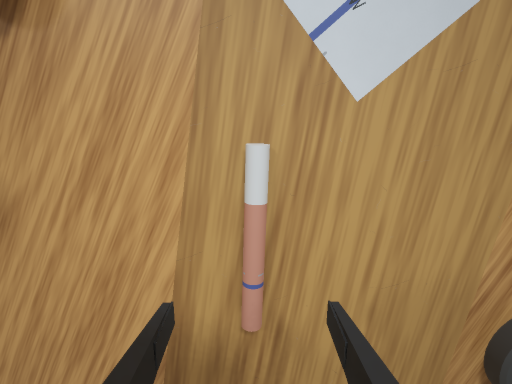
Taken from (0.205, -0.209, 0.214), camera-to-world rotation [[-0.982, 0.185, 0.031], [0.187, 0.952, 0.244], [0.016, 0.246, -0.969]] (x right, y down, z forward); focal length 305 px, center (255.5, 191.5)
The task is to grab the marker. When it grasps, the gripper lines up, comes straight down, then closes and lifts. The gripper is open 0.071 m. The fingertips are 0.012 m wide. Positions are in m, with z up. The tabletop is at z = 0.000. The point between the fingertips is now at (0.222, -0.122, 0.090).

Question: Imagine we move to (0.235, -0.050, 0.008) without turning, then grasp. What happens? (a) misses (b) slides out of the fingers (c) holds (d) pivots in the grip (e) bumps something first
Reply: c

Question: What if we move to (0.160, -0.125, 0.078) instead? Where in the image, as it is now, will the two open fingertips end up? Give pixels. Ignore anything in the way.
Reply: (300, 268) and (442, 268)

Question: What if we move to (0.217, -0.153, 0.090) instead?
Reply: (167, 249) and (329, 248)

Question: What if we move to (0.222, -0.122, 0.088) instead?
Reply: (175, 309) and (326, 308)

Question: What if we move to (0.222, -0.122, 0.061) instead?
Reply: (187, 279) and (314, 279)

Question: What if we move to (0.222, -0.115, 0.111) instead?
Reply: (166, 359) and (341, 358)

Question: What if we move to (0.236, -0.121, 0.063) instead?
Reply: (161, 287) and (290, 287)

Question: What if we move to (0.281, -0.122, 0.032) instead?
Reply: (107, 272) and (216, 271)
